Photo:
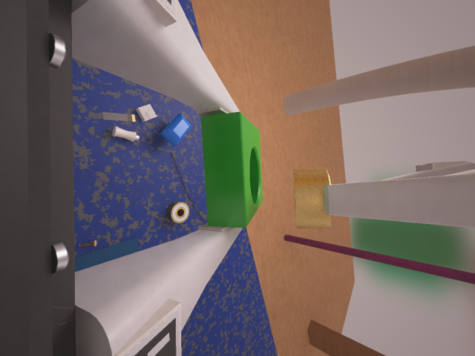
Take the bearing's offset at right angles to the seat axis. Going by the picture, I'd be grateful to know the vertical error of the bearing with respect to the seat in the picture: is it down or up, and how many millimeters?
Down, 14 mm
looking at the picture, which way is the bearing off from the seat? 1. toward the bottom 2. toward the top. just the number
1
